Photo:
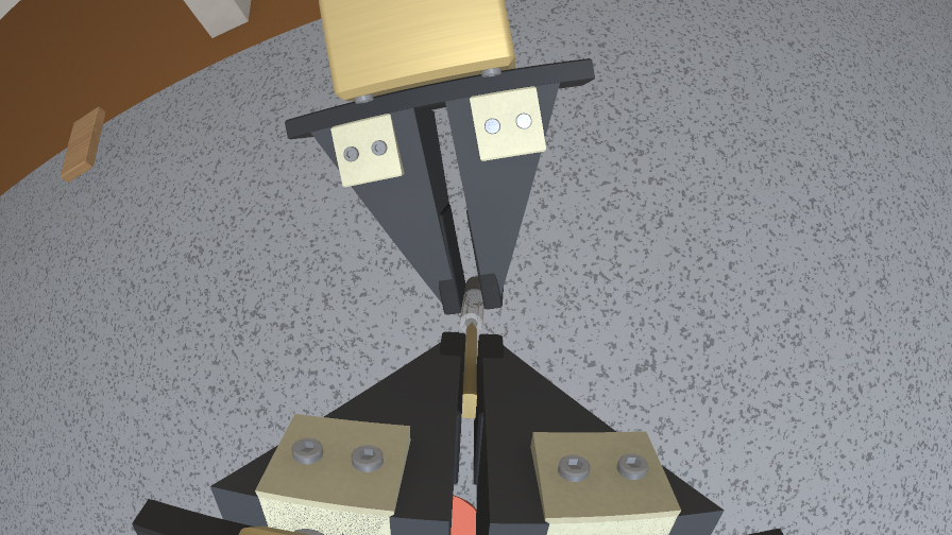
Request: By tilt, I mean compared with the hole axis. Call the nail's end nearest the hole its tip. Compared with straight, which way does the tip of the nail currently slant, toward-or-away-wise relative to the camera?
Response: Away from the camera

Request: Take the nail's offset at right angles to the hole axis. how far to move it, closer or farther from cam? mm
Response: farther, 1.3 mm

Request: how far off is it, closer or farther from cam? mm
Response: closer, 1.3 mm

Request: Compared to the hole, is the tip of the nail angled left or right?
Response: Left.

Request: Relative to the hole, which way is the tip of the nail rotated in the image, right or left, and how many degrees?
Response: Left, 2 degrees
